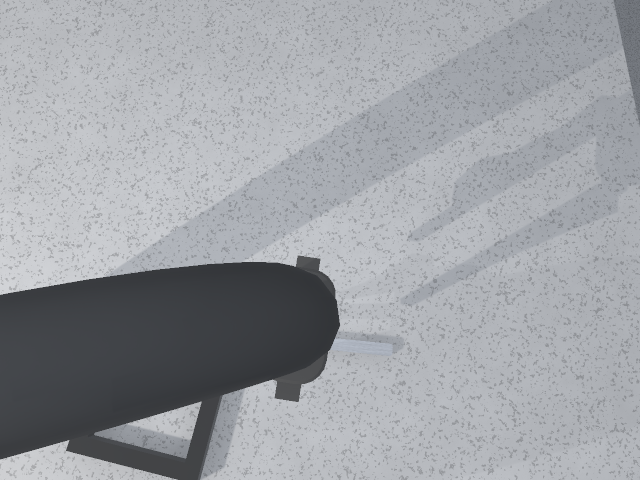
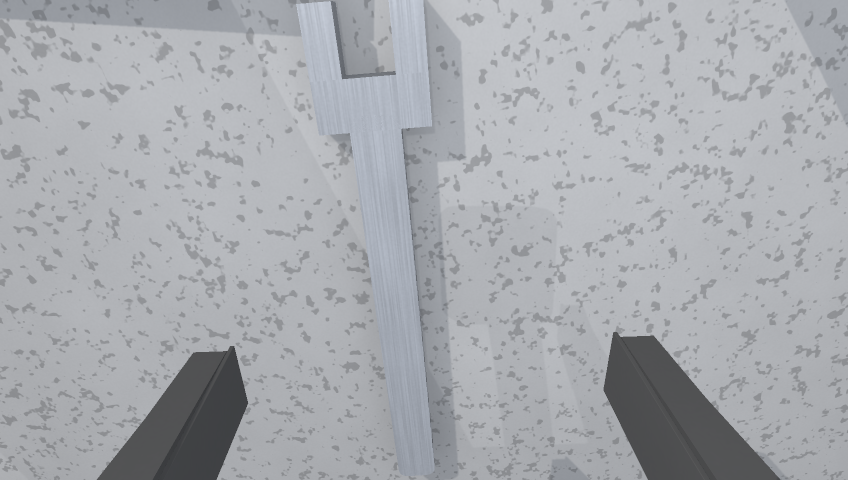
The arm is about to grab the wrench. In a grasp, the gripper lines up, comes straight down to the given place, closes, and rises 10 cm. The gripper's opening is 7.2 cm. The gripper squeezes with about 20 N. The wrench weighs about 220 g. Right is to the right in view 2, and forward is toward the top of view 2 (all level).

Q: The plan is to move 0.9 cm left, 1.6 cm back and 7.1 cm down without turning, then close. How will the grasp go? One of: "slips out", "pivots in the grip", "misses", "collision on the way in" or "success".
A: success

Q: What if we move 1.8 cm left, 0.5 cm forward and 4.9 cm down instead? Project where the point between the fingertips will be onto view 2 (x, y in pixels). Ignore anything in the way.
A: (358, 238)

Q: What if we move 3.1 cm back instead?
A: (425, 477)

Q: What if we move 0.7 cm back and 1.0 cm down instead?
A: (424, 362)
